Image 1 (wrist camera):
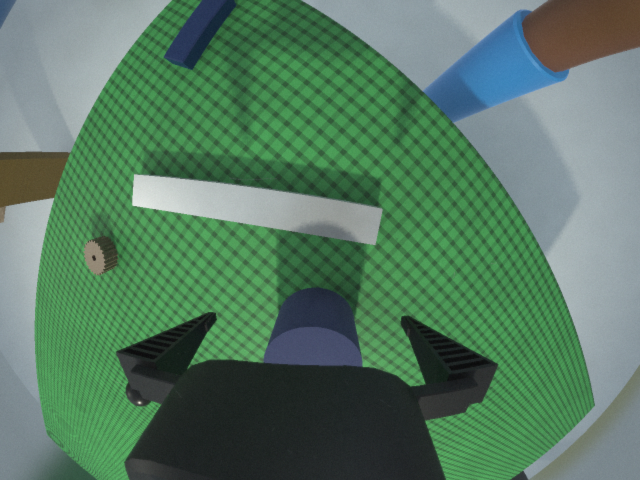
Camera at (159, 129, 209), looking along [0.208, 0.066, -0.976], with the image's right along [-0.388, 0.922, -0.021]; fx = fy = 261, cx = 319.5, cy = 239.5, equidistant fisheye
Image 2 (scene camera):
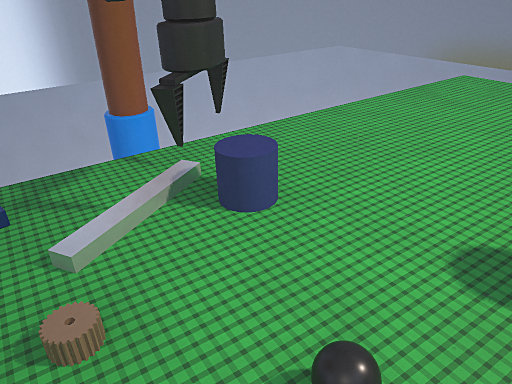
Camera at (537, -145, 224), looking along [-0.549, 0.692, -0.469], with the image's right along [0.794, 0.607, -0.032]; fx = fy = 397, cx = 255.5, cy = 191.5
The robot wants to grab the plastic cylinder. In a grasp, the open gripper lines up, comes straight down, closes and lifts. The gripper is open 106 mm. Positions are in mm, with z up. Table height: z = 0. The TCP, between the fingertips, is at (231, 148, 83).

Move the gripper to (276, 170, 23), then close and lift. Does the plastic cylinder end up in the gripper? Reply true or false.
true

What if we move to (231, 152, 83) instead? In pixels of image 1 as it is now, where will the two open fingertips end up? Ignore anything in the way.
(222, 318) and (406, 321)

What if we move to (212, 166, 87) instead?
(250, 304) and (442, 303)
